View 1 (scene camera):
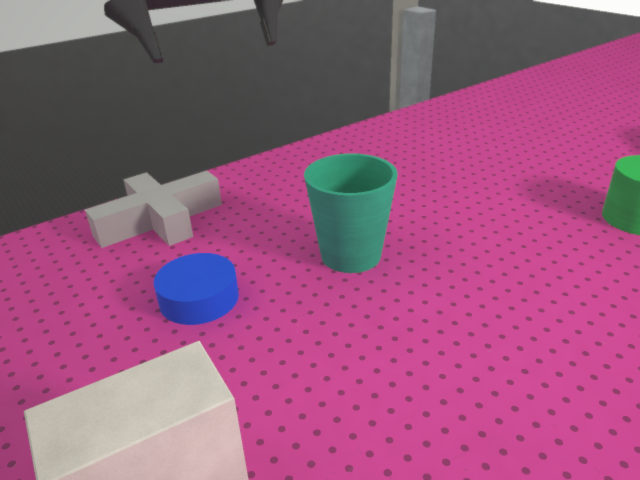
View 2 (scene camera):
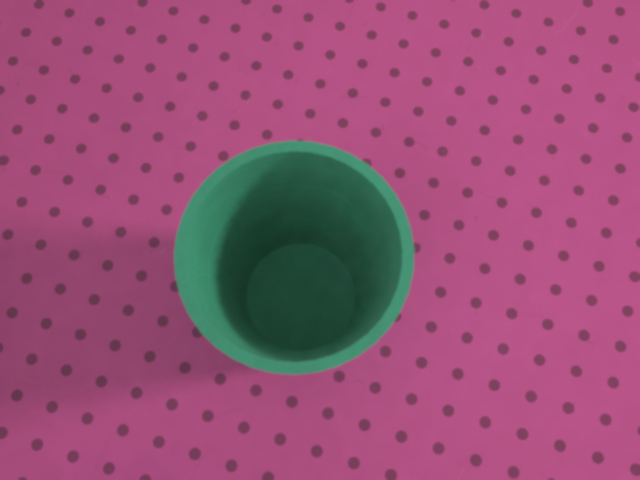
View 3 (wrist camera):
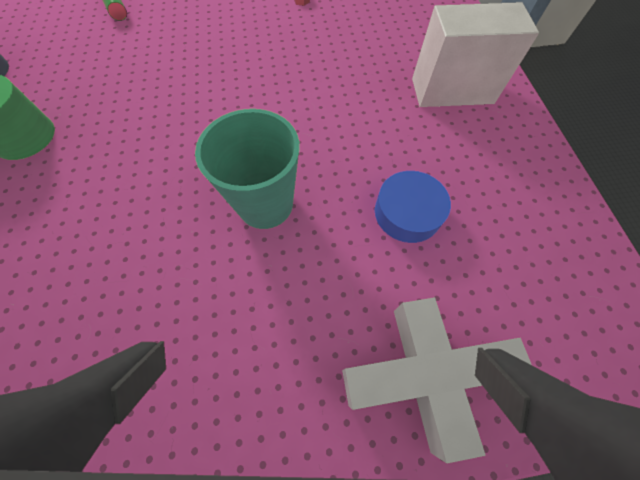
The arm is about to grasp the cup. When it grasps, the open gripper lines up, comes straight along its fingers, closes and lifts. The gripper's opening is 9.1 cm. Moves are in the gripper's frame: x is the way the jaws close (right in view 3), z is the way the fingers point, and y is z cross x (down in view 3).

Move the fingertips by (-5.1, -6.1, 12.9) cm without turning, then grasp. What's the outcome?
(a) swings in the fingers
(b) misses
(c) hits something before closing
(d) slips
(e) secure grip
e
